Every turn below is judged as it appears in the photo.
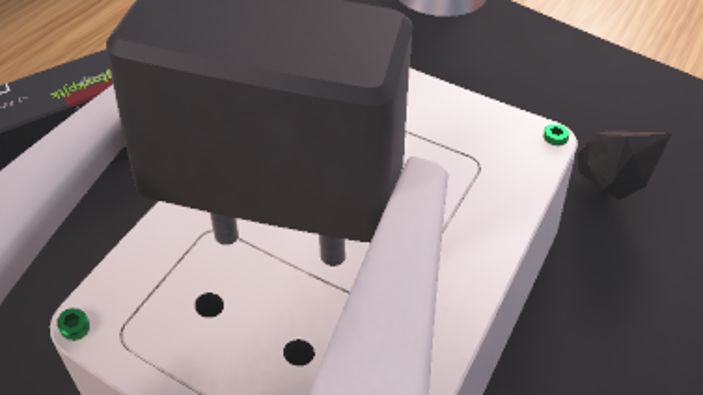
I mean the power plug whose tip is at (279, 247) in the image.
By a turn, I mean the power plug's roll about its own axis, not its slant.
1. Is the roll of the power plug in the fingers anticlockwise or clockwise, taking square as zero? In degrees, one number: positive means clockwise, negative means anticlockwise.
-8
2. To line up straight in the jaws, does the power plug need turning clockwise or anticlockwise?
Clockwise
